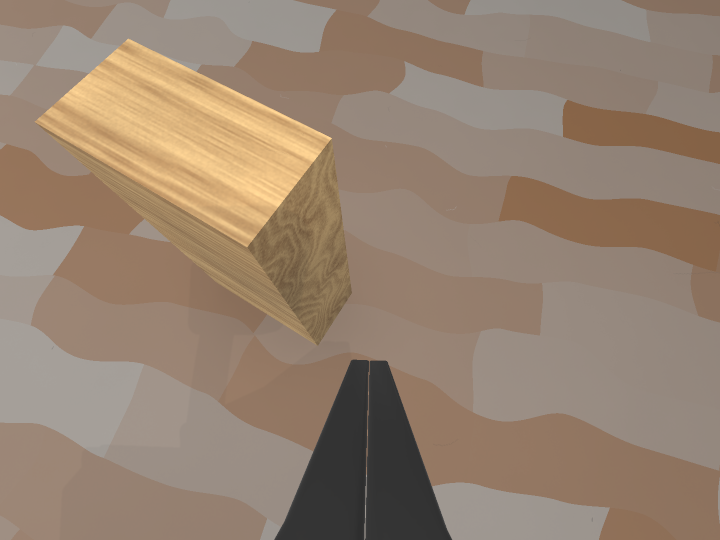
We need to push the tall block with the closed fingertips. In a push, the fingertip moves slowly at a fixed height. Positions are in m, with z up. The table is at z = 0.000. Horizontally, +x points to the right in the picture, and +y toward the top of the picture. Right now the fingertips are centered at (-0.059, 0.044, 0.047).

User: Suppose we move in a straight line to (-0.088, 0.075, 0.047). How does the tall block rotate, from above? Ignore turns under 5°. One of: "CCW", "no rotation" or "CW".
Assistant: no rotation
